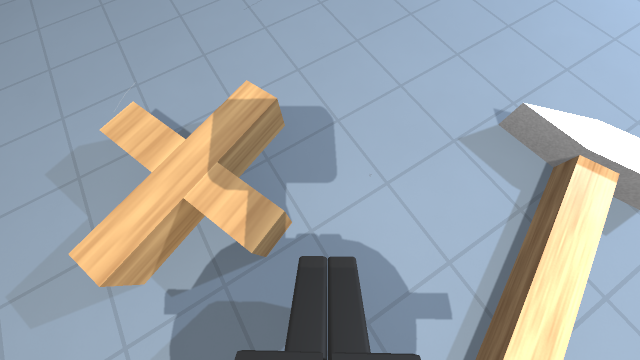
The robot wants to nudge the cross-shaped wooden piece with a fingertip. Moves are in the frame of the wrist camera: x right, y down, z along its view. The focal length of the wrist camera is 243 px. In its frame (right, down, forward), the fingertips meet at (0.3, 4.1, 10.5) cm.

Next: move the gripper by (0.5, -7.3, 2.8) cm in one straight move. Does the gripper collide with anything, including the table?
No

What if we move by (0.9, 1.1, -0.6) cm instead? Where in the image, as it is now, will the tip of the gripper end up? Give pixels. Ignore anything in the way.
(350, 307)
